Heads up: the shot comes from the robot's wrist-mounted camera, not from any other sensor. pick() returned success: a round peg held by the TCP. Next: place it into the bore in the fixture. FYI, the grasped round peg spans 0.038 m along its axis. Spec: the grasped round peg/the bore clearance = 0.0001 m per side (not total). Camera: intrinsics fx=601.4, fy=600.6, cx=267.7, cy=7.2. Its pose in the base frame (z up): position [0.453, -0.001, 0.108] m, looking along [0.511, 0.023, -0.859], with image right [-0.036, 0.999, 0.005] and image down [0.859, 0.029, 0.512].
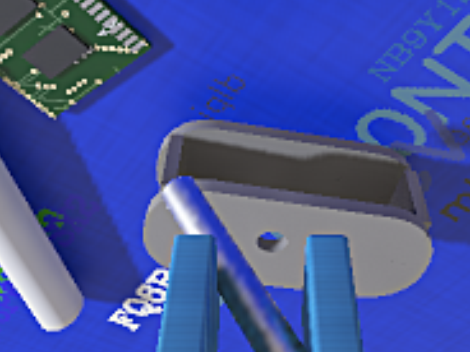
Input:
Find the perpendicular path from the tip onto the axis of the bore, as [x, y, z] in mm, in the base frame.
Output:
[24.6, 18.4, 0.0]

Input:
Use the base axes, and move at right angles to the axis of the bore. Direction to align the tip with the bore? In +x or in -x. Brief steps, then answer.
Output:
Move right ≈ 19.4 mm, along [0.04, 1.00, 0.00]
Move away from the camera ≈ 23.8 mm, along [1.00, -0.04, 0.00]
x: 19.4 × 0.04 + 23.8 × 1.0 = 24.6 mm
Answer: +x

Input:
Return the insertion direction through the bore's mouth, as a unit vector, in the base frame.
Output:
[0.00, 0.00, -1.00]

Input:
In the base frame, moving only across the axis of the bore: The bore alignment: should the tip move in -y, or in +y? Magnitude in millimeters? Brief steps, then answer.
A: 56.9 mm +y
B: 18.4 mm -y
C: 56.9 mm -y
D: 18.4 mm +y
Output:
Move right ≈ 19.4 mm, along [0.04, 1.00, 0.00]
Move away from the camera ≈ 23.8 mm, along [1.00, -0.04, 0.00]
y: 19.4 × 1.0 + 23.8 × -0.04 = 18.4 mm
Answer: D

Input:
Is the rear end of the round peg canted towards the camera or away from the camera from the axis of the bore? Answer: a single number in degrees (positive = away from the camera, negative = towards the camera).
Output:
4

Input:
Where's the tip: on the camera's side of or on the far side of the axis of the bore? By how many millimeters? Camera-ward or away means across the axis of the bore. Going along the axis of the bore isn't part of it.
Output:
camera's side, 23.8 mm
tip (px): (177, 187)
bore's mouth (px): (271, 242)
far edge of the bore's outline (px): (270, 252)
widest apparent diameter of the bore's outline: 31 px
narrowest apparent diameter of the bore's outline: 20 px
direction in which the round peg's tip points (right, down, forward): [-0.54, -0.51, 0.67]
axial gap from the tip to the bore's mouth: 7.7 mm
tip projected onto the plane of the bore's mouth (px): (182, 157)
